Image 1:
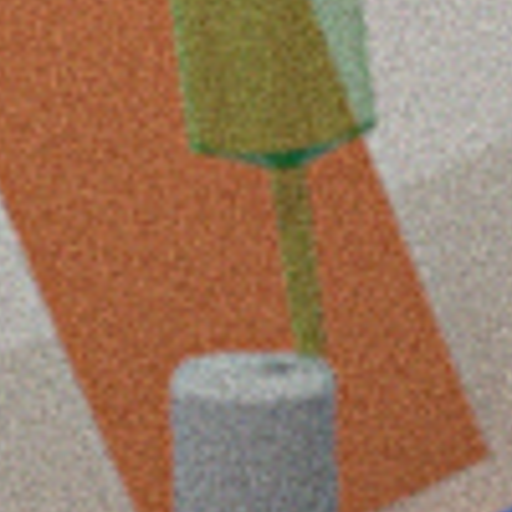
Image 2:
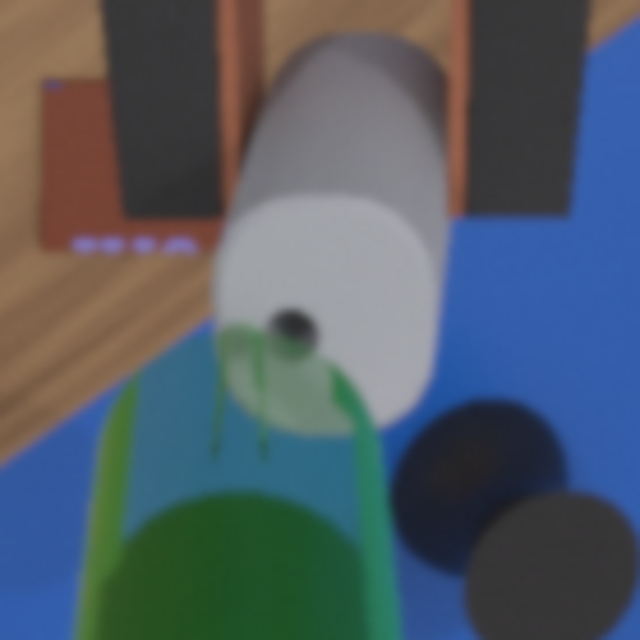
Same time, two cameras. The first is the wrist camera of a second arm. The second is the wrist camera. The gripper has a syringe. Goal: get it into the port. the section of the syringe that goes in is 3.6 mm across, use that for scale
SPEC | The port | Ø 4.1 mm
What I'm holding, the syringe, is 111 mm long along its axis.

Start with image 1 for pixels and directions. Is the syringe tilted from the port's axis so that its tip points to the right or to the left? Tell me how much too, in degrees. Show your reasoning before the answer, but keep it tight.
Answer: Tip at [312, 356]
30 mm back along its center line: [274, 64]
If it were straight, that would be at [308, 61]
The difference has a component of 34.4 px to the left
At about 10.17 px/mm, that's 34.4 / 10.17 = 3.4 mm
Its back end leans asin(3.4 / 30) = 7° that way, so its tip points to the right
=> 7 degrees right
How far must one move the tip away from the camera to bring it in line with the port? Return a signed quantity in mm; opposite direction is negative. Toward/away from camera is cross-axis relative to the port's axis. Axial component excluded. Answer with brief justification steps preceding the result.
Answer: Image 1: tip at [312, 356], port at [276, 369]
Image 2: tip at [241, 341], port at [291, 335]
Let g be the gap along the axis, d the offset away from image 1's camera, and s the offset to the right in image 1
s ≈ 3.5 mm
In image 1 it looks 1.3 mm out along the axis: 0.97 g + 0.24 d = 1.3
In image 2 it looks 1.2 mm out along the axis: 0.41 g + 0.89 d + 0.21 s = 1.2
Solving: g = 1.4 mm, d = -0.1 mm
=> +0.1
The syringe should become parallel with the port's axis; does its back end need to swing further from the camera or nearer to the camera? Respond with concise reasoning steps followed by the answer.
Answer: If it were straight, the syringe would be seen about 77° from end-on
It's seen about 73° from end-on
Its back end leans 77 - 73 = 4° nearer to the camera, so its tip points further from the camera
=> further
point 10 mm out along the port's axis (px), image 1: [275, 273]
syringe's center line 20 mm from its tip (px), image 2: [240, 452]
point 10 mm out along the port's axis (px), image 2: [277, 396]
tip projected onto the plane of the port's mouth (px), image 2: [243, 333]
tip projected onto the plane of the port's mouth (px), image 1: [312, 368]
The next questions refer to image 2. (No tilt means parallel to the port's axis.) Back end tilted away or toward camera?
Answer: toward
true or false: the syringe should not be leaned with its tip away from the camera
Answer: true
